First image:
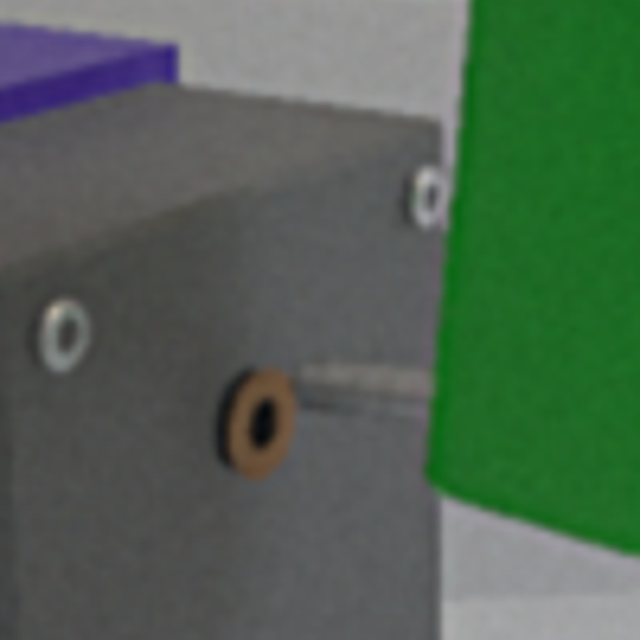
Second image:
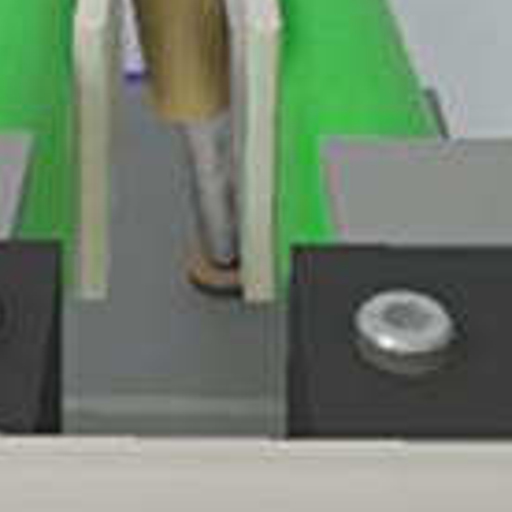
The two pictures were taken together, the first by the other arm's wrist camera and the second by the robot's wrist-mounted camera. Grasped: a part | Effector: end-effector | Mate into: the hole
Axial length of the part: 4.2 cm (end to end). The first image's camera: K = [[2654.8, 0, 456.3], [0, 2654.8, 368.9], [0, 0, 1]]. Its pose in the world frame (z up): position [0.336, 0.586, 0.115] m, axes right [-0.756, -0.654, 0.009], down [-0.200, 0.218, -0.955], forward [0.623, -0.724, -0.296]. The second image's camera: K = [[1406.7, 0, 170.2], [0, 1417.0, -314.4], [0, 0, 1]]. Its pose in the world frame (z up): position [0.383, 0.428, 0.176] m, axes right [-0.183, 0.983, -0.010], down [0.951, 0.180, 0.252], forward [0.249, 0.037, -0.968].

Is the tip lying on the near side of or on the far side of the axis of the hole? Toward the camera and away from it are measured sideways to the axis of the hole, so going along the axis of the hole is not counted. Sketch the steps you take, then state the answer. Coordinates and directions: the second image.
The second image: tip at (222, 255), hole at (226, 258)
The first image: tip at (299, 382), hole at (263, 424)
Let g be the gap along the axis, d the offset away from the second image's camera, and s the offset to the right in the second image
s ≈ -0.4 mm
In the second image it looks 0.2 mm out along the axis: 0.8 g + 0.6 d = 0.2
In the first image it looks -3.7 mm across the axis (down is positive): 0.94 d + 0.34 s = -3.7
Solving: g = 3.1 mm, d = -3.8 mm
Final answer: near side

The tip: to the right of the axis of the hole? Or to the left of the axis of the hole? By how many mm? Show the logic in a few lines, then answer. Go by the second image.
Tip at (222, 255), hole at (226, 258)
Gap along the axis ≈ 3.0 mm
Pushed straight in, it lands at (222, 282)
Its miss has a component of 3.8 px left
Scale that way ≈ 9.88 px/mm
Offset = 3.8 / 9.88 = 0.4 mm
Final answer: 0.4 mm left

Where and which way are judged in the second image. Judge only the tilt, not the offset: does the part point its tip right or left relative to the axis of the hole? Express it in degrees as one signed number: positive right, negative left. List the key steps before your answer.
Tip at (222, 255)
20 mm back along its center line: (191, 77)
If it were straight, that would be at (226, 73)
The difference has a component of 34.1 px left
At about 10.44 px/mm, that's 34.1 / 10.44 = 3.3 mm
Its back end leans asin(3.3 / 20) = 9° that way, so its tip points right
Final answer: 9
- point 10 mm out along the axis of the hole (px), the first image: (373, 446)
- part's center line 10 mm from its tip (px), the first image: (421, 396)
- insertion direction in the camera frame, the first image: [-0.86, -0.16, 0.49]
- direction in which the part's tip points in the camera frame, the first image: [-0.93, -0.10, 0.35]
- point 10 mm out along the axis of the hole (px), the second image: (228, 171)
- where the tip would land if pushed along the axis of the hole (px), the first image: (266, 376)
